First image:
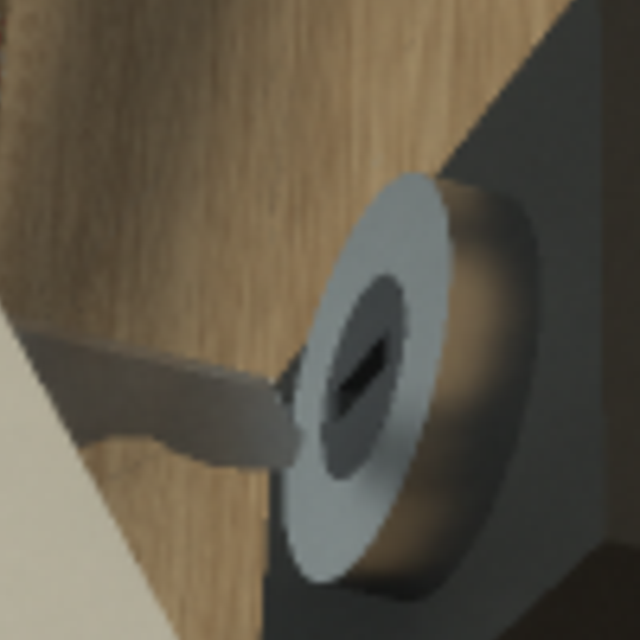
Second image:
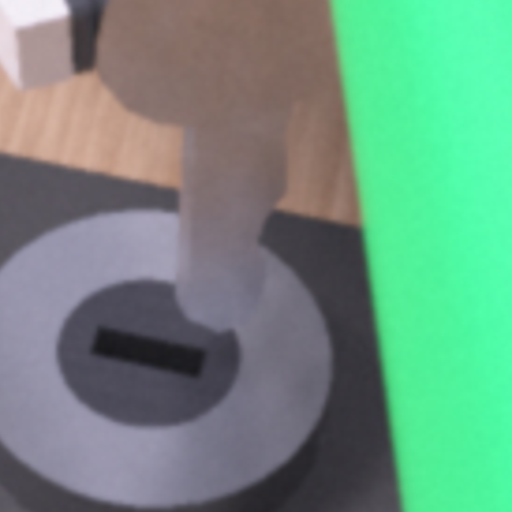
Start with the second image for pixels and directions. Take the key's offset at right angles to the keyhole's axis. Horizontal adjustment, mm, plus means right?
-5.7 mm
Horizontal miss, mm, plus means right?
5.7 mm
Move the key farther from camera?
No
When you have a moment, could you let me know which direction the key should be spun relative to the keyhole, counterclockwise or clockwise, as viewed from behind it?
Clockwise
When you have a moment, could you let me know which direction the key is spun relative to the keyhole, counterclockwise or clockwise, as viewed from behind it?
Counterclockwise
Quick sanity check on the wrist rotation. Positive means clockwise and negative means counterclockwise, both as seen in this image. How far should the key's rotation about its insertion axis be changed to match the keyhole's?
35°
